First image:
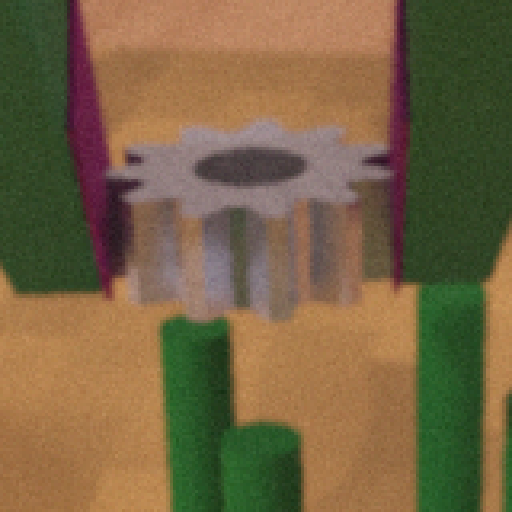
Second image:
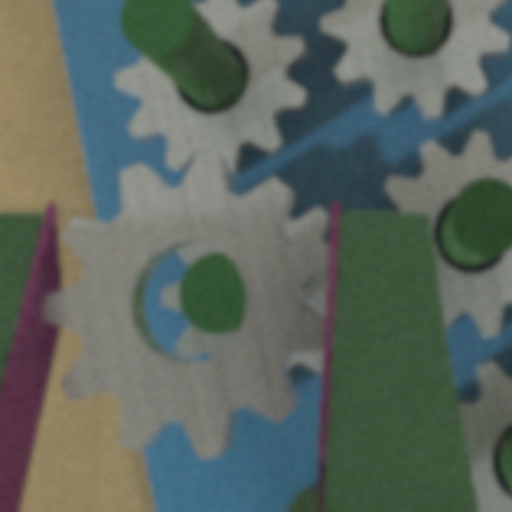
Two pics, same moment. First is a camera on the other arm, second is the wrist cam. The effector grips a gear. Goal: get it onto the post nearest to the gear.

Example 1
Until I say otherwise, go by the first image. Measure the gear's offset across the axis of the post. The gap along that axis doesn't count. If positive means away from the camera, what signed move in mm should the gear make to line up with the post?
+0.6 mm

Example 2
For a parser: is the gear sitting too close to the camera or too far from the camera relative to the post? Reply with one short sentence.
It is too close to the camera.
